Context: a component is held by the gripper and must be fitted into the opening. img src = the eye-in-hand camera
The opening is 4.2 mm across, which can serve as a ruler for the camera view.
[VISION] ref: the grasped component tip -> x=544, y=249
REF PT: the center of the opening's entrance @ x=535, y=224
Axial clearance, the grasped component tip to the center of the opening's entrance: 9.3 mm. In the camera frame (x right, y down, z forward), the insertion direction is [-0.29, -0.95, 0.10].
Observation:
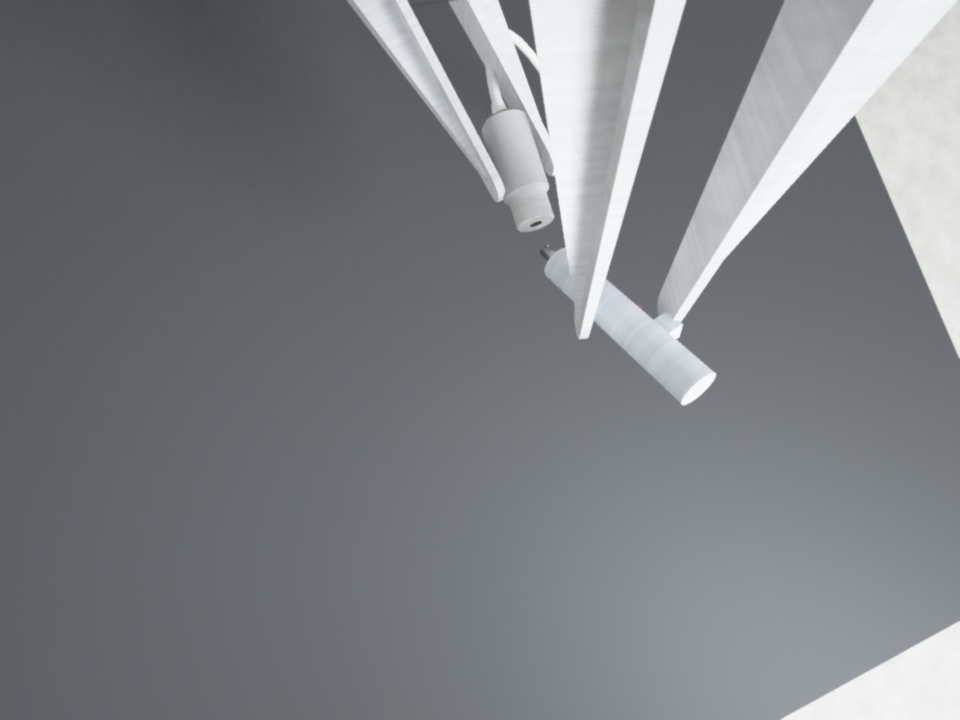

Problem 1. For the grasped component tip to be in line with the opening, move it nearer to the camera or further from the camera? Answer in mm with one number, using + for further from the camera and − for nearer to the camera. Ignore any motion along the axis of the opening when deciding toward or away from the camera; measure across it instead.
0.0
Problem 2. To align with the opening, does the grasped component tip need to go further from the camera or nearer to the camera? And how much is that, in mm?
0.0 mm
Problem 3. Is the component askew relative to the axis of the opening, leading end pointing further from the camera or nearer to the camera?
further
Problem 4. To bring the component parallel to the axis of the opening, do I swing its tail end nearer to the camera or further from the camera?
further
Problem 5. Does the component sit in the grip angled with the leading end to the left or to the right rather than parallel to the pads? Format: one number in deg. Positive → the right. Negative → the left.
-30
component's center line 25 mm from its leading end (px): x=593, y=294
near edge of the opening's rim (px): x=535, y=222
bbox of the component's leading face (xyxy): [539, 244, 549, 255]
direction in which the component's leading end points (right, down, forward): [-0.54, -0.66, 0.53]
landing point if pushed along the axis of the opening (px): x=536, y=223
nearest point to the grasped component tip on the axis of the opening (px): x=544, y=249
